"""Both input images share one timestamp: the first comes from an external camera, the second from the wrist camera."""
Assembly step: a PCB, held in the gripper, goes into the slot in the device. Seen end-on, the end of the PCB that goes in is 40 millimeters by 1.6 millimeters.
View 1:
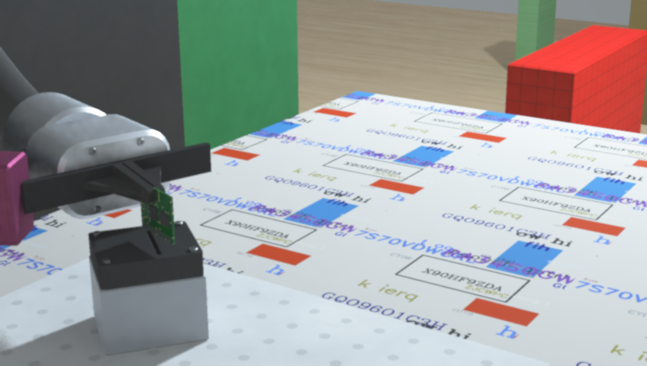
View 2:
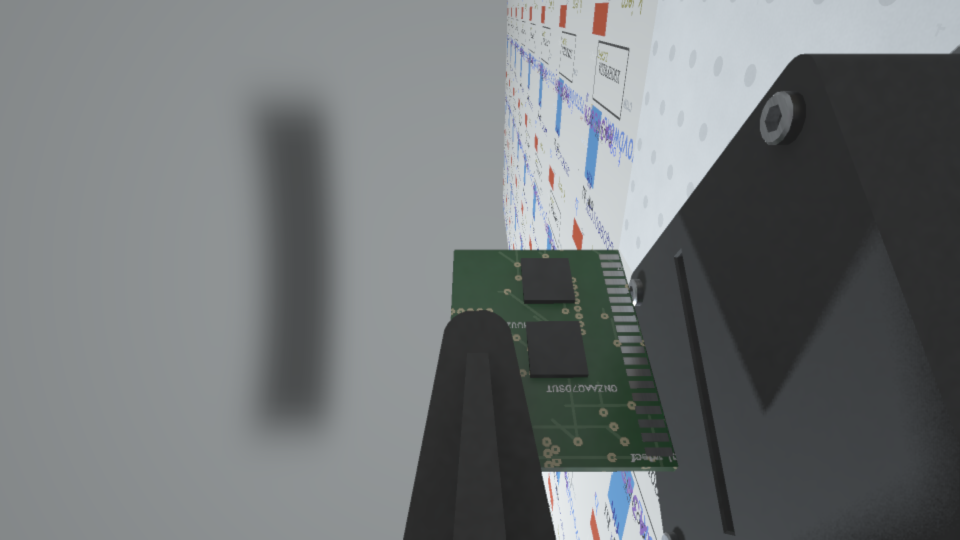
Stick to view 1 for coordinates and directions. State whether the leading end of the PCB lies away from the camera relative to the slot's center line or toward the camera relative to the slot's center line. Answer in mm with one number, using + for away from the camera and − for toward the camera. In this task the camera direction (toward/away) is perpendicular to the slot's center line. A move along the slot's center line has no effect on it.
-6
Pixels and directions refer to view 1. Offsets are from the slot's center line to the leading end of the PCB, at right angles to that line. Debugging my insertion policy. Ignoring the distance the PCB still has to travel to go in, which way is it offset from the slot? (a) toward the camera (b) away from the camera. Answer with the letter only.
a
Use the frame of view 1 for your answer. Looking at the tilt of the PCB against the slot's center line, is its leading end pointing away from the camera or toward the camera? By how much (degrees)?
0°
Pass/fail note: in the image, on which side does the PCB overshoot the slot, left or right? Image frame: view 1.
Right
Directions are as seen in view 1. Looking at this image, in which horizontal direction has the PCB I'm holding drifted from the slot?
To the right.
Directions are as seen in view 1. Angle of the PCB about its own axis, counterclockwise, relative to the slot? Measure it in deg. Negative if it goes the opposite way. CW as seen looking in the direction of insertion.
19
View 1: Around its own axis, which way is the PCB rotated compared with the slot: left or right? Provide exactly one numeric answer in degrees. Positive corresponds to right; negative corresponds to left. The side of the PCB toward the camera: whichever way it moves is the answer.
19
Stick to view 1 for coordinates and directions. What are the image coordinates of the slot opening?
[153, 242]
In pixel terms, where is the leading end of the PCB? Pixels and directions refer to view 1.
[158, 234]
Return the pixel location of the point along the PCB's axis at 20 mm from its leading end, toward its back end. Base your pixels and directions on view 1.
[156, 204]
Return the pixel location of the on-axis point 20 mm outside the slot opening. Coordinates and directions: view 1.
[151, 212]
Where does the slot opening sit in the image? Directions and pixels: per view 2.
[700, 377]
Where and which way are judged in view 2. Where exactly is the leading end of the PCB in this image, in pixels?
[642, 341]
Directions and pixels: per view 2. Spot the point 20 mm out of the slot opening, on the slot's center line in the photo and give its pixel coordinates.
[567, 377]
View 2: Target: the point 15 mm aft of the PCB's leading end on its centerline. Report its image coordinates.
[548, 342]
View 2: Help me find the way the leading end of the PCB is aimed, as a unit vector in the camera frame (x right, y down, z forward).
[1.00, 0.00, 0.00]
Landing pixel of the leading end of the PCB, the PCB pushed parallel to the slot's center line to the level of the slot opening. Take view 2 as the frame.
[687, 341]
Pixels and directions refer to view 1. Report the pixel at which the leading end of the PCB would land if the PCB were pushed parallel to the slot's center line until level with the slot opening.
[159, 245]
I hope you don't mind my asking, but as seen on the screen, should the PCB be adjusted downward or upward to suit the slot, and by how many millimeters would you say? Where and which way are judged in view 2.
Downward, 5 mm
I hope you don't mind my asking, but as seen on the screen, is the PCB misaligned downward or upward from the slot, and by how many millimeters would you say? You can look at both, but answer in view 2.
Upward, 5 mm
